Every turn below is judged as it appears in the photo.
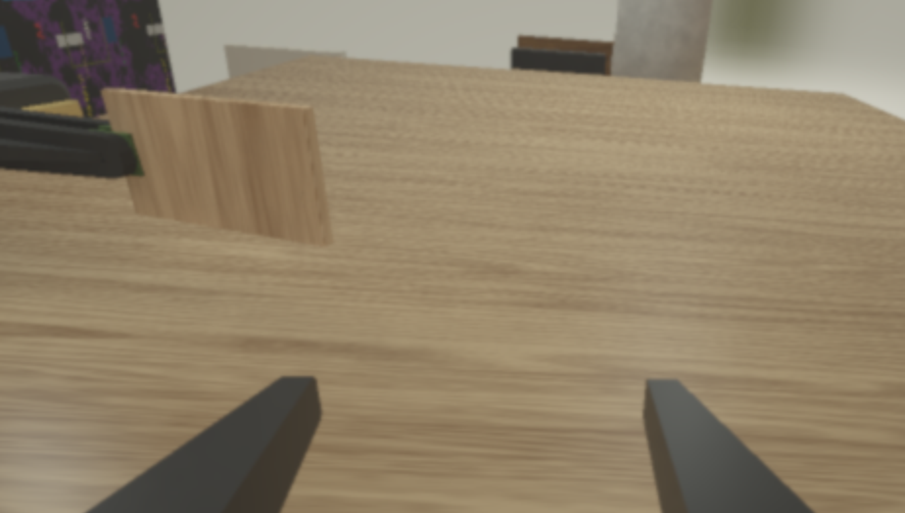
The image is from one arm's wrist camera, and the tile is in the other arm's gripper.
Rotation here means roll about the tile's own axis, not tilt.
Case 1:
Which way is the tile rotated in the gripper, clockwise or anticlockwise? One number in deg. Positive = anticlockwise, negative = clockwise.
-2.5
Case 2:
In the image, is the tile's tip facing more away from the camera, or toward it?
Toward
